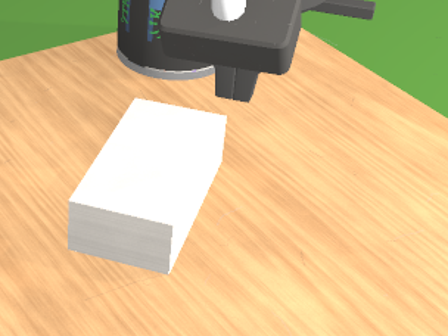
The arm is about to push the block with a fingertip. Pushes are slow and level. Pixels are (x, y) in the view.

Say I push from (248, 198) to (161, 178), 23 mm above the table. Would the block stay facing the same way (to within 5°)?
No.
